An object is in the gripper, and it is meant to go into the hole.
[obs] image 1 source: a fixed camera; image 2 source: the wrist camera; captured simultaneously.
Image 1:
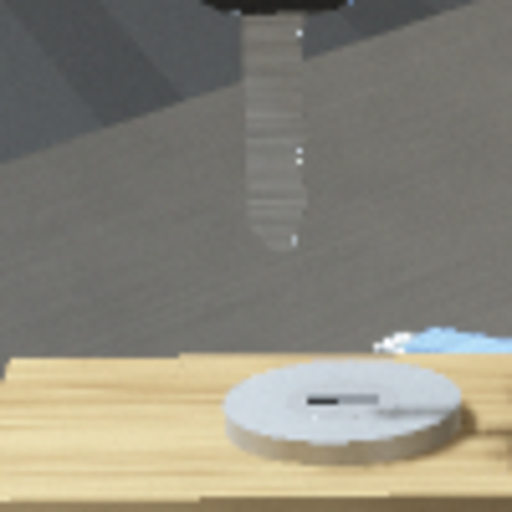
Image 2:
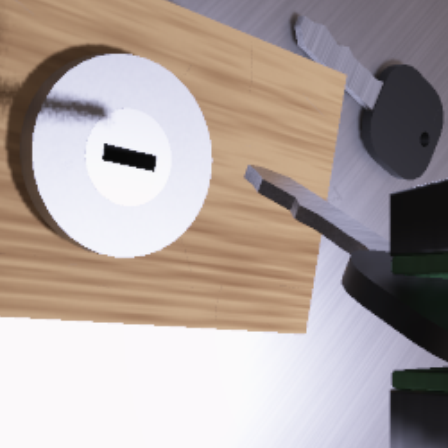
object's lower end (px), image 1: (283, 250)
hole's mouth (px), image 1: (342, 399)
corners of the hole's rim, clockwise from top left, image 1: (307, 396), (378, 396), (377, 403), (306, 403)
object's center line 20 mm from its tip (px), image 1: (279, 92)
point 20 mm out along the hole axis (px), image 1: (335, 252)
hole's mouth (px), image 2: (130, 157)
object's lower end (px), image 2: (253, 172)
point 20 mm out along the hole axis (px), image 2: (214, 166)
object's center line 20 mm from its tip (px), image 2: (341, 230)
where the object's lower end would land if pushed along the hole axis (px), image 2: (166, 163)
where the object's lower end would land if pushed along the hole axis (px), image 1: (291, 401)
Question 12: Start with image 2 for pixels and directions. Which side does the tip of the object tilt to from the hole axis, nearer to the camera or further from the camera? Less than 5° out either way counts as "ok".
ok
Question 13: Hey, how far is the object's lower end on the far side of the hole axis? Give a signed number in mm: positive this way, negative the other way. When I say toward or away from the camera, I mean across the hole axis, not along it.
6
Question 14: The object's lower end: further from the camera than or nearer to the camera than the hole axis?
further
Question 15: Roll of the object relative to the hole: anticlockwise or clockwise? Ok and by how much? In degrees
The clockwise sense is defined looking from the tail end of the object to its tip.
anticlockwise, 3°
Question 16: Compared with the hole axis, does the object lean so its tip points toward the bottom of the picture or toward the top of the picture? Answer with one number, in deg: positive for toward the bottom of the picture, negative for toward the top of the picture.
-19
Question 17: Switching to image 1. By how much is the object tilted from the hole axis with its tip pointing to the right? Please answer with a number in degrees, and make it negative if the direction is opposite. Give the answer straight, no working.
-1
